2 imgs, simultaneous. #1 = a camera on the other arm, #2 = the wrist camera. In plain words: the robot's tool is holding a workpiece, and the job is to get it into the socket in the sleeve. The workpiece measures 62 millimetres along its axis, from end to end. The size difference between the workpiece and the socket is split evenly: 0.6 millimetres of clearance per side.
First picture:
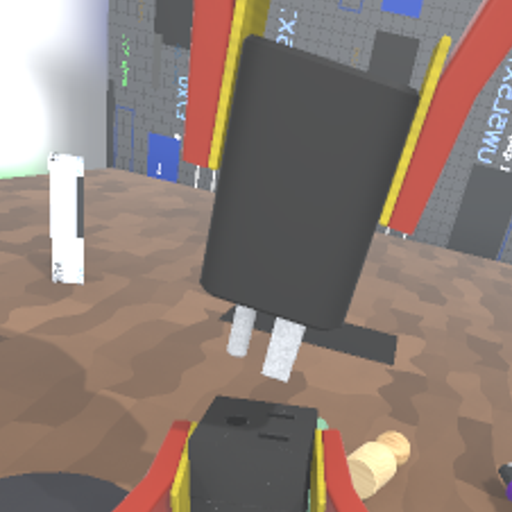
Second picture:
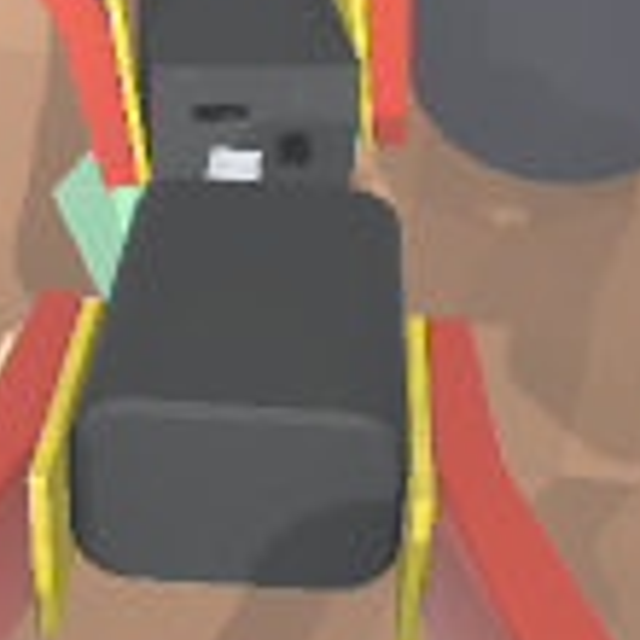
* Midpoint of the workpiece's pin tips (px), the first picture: (259, 360)
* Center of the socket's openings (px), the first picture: (258, 422)
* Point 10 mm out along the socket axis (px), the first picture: (260, 388)
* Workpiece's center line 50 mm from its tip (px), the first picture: (317, 136)
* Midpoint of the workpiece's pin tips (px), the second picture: (273, 198)
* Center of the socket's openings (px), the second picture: (254, 151)
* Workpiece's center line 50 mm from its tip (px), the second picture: (245, 428)
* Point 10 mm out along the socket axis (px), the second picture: (263, 187)
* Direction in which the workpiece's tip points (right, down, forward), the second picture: [0.01, -0.54, 0.84]
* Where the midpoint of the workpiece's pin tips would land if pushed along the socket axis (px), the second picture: (255, 130)
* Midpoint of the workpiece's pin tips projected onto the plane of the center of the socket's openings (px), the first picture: (255, 428)

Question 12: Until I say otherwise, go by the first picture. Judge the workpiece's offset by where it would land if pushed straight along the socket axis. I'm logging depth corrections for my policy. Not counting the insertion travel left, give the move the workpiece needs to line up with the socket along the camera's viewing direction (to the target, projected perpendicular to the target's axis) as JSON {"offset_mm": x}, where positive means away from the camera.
{"offset_mm": 4}

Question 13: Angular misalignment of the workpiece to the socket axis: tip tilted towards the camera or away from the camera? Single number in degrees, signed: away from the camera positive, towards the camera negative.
4.9

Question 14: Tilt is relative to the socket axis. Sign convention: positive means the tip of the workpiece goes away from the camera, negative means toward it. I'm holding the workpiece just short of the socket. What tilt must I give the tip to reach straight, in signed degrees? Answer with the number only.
-4.9
